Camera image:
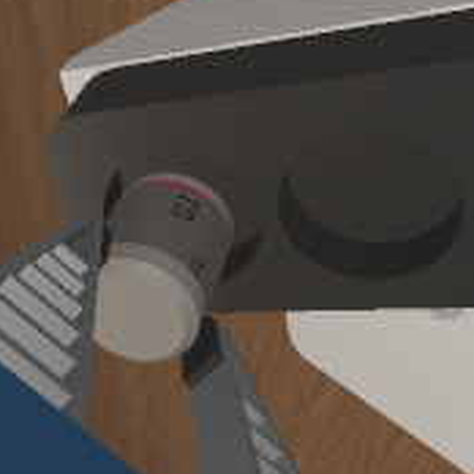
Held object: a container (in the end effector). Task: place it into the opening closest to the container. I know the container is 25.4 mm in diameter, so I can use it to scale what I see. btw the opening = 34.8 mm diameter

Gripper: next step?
It's lined up and straight, so slide it straight in.
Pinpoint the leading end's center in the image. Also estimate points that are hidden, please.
[176, 218]
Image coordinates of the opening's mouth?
[180, 221]
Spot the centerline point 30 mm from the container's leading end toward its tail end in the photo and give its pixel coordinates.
[135, 307]
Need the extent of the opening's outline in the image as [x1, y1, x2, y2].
[103, 151, 261, 285]
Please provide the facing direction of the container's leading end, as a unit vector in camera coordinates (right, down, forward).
[0.35, -0.62, 0.70]
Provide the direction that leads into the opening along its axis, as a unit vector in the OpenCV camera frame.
[0.35, -0.62, 0.70]
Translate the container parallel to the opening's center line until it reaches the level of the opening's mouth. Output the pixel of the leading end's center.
[176, 218]
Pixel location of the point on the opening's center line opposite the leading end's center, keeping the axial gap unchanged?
[180, 222]
